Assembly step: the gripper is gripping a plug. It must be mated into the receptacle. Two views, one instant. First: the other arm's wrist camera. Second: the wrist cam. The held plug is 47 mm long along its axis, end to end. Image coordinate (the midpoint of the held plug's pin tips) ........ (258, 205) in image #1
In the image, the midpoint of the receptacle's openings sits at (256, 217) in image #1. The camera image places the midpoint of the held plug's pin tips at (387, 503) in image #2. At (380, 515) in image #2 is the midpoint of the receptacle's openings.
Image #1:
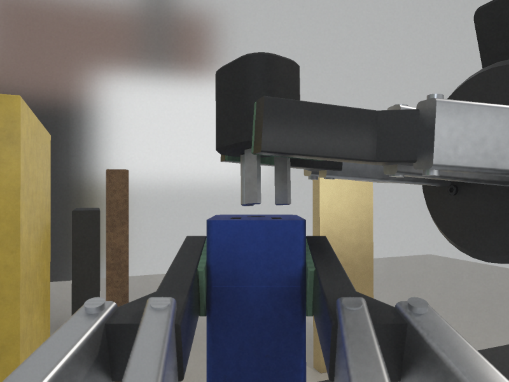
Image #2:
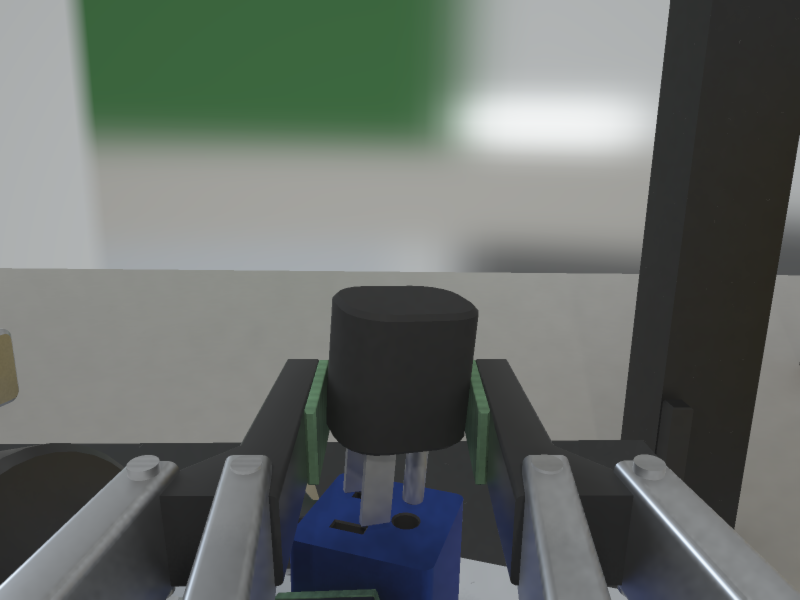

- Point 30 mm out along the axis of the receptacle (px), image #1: (256, 126)
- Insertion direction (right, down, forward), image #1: [0.00, 1.00, -0.01]
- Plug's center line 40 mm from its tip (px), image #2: (403, 331)
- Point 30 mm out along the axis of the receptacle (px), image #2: (382, 390)
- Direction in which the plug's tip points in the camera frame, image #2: [-0.08, 0.96, 0.25]
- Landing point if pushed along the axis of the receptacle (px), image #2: (387, 519)
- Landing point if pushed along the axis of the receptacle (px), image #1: (258, 216)

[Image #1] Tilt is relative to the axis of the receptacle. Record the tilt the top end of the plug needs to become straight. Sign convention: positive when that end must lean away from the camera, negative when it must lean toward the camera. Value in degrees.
-4°

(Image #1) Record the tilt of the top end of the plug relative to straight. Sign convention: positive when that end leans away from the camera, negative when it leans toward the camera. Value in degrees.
4°

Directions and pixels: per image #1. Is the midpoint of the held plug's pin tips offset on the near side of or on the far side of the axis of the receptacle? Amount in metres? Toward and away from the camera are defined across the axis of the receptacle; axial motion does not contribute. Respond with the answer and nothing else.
Far side, 0.0018 m

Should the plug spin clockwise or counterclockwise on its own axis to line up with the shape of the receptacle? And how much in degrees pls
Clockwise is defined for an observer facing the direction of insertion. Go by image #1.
Clockwise, 39 degrees
